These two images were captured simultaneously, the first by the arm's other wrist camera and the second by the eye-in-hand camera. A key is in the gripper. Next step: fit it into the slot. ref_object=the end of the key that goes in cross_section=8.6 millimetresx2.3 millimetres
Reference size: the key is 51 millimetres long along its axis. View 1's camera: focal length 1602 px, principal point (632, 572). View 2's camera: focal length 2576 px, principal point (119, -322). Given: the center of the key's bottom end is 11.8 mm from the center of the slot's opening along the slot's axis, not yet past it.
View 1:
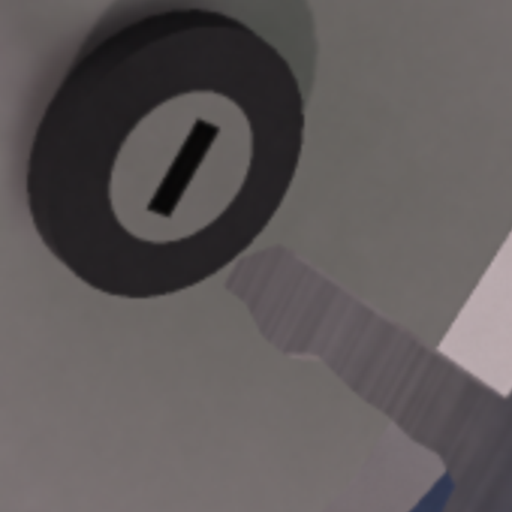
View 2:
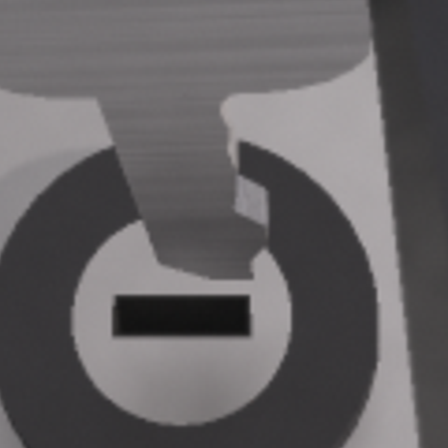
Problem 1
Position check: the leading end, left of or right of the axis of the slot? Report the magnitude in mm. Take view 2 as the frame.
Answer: Right, 3.8 mm

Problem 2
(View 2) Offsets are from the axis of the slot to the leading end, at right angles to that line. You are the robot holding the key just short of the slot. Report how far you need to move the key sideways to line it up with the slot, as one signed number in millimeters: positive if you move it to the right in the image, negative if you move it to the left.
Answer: -3.8 mm

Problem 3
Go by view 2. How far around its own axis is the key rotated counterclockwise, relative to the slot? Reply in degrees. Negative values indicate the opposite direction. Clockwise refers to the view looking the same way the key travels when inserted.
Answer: 0

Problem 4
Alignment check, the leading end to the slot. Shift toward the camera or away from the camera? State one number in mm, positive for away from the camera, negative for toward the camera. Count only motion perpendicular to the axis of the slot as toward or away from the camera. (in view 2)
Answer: 1.0
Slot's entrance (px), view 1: (183, 168)
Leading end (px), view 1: (239, 275)
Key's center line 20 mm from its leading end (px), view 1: (402, 393)
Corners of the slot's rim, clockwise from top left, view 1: (197, 117), (220, 127), (169, 217), (145, 209)
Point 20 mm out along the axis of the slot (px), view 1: (328, 290)
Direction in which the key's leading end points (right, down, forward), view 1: [-0.74, -0.54, 0.39]
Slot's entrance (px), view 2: (181, 316)
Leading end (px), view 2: (233, 261)
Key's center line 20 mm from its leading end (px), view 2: (195, 137)
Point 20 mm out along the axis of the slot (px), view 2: (164, 205)
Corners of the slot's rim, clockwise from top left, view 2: (113, 294), (251, 294), (251, 337), (112, 337)
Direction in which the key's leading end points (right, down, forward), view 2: [0.14, 0.54, 0.83]
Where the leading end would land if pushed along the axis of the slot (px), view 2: (239, 323)
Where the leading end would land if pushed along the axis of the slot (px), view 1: (157, 204)
